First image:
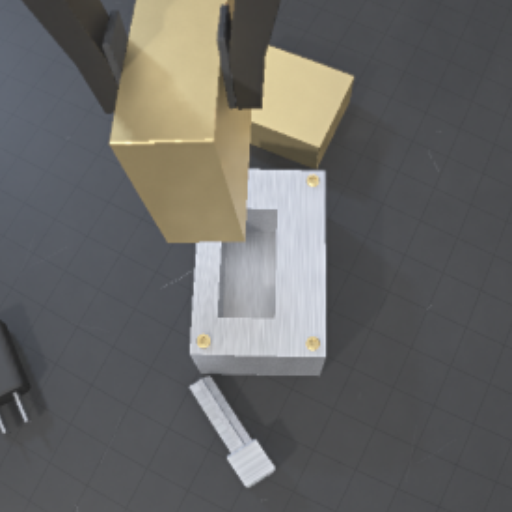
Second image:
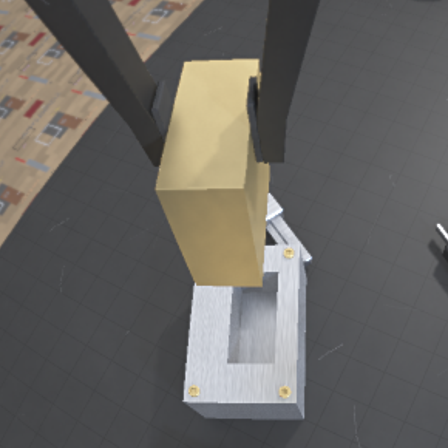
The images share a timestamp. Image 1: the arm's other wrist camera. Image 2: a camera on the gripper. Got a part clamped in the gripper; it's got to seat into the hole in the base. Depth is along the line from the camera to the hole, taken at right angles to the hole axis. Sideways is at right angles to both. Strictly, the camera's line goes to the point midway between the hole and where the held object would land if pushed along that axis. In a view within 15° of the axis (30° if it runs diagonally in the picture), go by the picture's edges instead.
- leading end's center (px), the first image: (211,168)
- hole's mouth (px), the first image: (248,261)
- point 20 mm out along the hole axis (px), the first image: (246,244)
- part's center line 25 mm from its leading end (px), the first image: (197,125)
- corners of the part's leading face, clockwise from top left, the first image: (182,102), (252,100), (245,242), (167,242)
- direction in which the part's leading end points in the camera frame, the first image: [0.02, 0.37, 0.93]
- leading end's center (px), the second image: (234,225)
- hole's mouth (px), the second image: (253,316)
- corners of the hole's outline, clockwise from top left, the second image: (233,273), (278,271), (274,363), (227,363)
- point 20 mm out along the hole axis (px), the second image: (245,301)
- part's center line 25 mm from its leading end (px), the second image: (225,186)
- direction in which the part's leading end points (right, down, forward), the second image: [-0.02, 0.44, 0.90]
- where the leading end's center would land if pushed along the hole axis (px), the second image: (269,312)
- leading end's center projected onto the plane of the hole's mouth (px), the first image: (229,265)
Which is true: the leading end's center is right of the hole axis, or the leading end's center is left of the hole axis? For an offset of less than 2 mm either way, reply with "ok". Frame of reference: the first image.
left
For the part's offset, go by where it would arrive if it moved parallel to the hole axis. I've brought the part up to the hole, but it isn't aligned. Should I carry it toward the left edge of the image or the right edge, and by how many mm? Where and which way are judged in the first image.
The right edge, 8.4 mm
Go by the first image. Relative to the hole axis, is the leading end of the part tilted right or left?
right
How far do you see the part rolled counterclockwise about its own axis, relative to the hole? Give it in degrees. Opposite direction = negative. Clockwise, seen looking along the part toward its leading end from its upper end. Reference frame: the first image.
0
